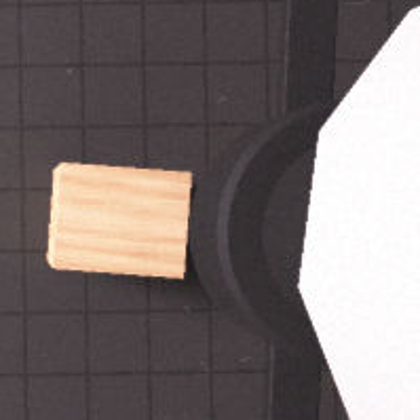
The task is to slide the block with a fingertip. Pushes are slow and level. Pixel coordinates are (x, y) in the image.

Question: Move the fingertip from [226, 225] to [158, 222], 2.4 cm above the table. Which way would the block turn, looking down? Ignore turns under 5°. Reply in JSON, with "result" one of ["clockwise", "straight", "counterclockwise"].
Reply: {"result": "straight"}
